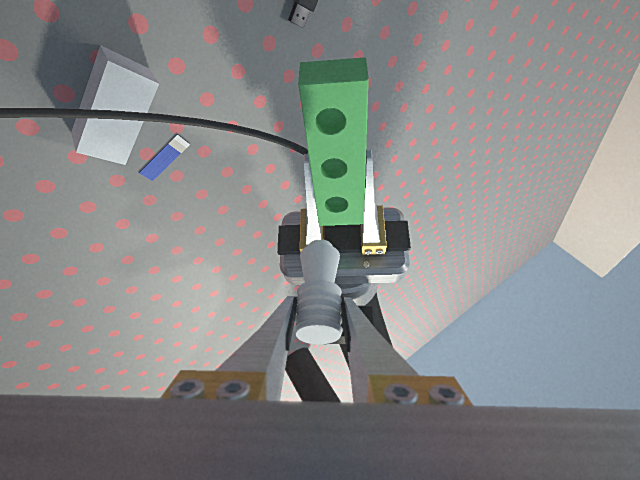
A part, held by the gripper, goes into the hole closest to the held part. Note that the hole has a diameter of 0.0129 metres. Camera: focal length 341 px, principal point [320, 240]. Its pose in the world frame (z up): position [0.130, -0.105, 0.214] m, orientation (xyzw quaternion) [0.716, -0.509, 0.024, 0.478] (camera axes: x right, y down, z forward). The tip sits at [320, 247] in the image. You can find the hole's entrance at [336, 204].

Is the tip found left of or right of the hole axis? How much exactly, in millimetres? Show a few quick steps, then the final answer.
Tip at [320, 247], hole at [336, 204]
Gap along the axis ≈ 29.6 mm
Pushed straight in, it lands at [320, 201]
Its miss has a component of 15.5 px left
Scale that way ≈ 1.83 px/mm
Offset = 15.5 / 1.83 = 8.5 mm
Answer: left, 8.5 mm
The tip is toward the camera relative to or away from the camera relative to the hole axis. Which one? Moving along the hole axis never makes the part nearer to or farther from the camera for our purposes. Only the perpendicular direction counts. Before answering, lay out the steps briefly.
Tip at [320, 247], hole at [336, 204]
Gap along the axis ≈ 29.6 mm
Pushed straight in, it lands at [320, 201]
Its miss has a component of 3.3 px toward the camera
Scale that way ≈ 1.21 px/mm
Offset = 3.3 / 1.21 = 2.7 mm
Answer: toward
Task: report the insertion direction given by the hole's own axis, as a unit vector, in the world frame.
[0.36, -0.39, -0.84]
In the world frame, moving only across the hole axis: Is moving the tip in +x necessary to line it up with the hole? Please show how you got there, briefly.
Move right ≈ 8.4 mm, along [0.49, -0.69, 0.53]
Move away from the camera ≈ 2.7 mm, along [-0.79, -0.61, -0.06]
x: 8.4 × 0.49 + 2.7 × -0.79 = 2.0 mm
Answer: yes
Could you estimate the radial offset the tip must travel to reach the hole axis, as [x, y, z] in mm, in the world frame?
[2.0, -7.5, 4.4]
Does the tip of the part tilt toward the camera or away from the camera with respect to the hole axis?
away
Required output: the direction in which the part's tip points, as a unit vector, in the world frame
[0.30, -0.44, -0.85]
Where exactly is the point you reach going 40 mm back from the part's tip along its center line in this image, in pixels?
[318, 321]
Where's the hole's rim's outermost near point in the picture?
[336, 197]
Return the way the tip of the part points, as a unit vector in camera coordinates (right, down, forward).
[0.02, -0.77, 0.64]
